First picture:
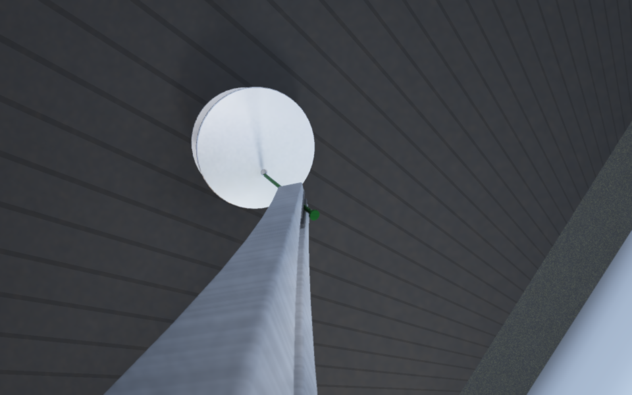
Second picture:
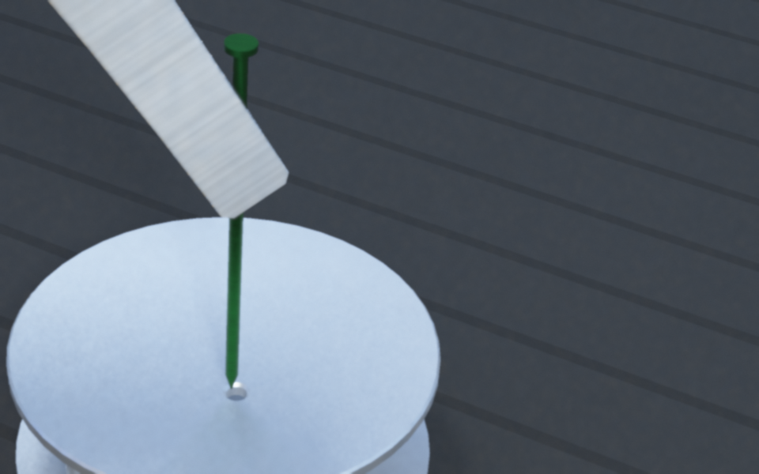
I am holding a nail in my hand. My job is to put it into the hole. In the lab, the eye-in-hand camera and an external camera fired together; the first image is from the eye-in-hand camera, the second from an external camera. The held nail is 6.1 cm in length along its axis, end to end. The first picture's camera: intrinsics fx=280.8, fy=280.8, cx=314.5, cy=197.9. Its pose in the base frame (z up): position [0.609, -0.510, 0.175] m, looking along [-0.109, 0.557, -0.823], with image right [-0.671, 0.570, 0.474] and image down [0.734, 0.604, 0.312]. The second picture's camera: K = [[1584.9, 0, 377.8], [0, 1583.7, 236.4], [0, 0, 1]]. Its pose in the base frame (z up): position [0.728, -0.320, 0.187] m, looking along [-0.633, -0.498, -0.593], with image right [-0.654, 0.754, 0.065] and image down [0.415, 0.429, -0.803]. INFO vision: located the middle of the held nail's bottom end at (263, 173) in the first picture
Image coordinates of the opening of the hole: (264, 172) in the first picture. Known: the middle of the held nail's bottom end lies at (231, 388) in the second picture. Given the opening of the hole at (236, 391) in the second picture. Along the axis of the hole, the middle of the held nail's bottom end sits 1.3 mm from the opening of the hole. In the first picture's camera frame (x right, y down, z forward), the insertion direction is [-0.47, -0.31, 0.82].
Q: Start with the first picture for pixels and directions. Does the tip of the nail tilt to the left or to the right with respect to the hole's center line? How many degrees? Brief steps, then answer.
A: Tip at (263, 173)
50 mm back along its center line: (302, 205)
If it were straight, that would be at (301, 202)
The difference has a component of 0.9 px to the right
At about 2.15 px/mm, that's 0.9 / 2.15 = 0.4 mm
Its back end leans asin(0.4 / 50) = 0° that way
Final answer: 0°
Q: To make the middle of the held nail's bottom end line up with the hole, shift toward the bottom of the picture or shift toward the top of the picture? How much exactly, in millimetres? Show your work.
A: Tip at (263, 173), hole at (264, 172)
Gap along the axis ≈ 1.3 mm
Pushed straight in, it lands at (262, 173)
Its miss has a component of 1.0 px toward the bottom of the picture
Scale that way ≈ 1.68 px/mm
Offset = 1.0 / 1.68 = 0.6 mm
Final answer: 0.6 mm up
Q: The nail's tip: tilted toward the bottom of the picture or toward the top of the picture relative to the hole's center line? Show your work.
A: Tip at (263, 173)
50 mm back along its center line: (302, 205)
If it were straight, that would be at (301, 202)
The difference has a component of 3.4 px toward the bottom of the picture
At about 2.17 px/mm, that's 3.4 / 2.17 = 1.6 mm
Its back end leans asin(1.6 / 50) = 2° that way, so its tip points toward the top of the picture
Final answer: Up
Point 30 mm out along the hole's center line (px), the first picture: (284, 186)
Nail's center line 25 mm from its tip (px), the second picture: (234, 260)
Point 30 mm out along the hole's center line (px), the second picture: (239, 233)
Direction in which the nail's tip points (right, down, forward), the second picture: [-0.08, 0.78, 0.62]
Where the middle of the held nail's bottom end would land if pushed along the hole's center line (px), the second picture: (231, 394)
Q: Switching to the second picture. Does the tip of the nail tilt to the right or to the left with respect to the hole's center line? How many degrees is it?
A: 1° left
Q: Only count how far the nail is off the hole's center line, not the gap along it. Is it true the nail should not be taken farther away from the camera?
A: No
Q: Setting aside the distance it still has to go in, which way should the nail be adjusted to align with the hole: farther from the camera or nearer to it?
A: Farther
